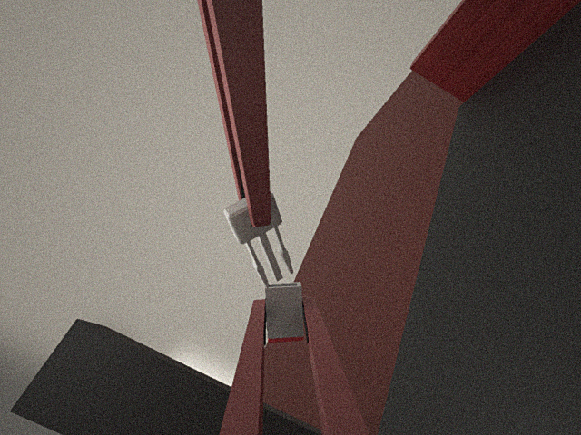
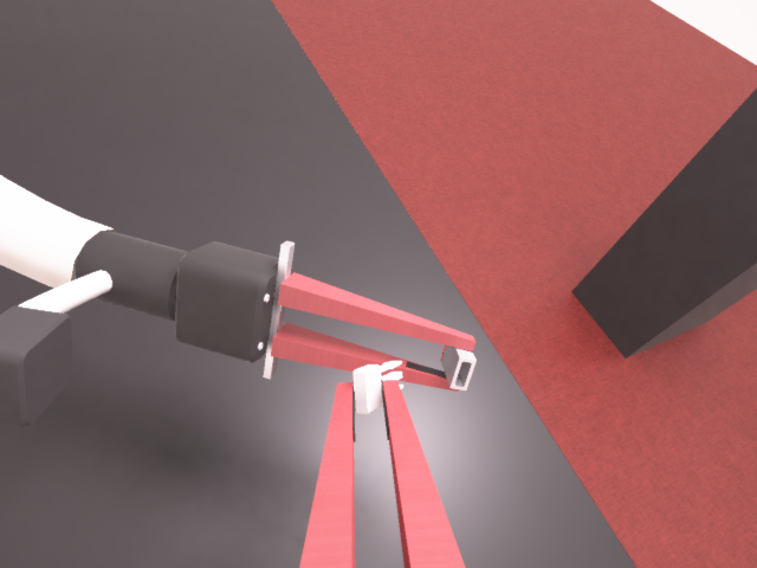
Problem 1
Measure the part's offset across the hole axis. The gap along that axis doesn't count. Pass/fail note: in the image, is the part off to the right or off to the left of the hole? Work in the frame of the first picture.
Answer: Off to the left
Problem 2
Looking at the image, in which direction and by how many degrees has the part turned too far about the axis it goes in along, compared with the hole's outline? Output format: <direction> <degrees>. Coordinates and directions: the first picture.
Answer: counterclockwise 21
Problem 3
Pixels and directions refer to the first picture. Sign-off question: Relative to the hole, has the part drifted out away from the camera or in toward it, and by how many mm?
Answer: In toward the camera, 42.6 mm
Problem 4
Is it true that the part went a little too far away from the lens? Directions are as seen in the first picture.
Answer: No
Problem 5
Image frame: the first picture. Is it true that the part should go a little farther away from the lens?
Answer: Yes
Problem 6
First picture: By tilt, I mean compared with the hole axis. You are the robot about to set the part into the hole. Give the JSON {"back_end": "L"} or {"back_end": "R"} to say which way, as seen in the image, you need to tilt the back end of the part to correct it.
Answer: {"back_end": "R"}
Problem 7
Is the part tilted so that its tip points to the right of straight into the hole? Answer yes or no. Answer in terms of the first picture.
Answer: yes
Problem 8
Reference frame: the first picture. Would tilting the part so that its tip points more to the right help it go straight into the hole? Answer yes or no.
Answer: no
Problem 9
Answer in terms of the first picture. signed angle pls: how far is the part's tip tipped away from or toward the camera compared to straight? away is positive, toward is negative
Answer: +33°
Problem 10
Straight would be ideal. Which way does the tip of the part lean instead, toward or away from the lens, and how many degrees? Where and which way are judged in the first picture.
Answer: Away from the lens, 33°
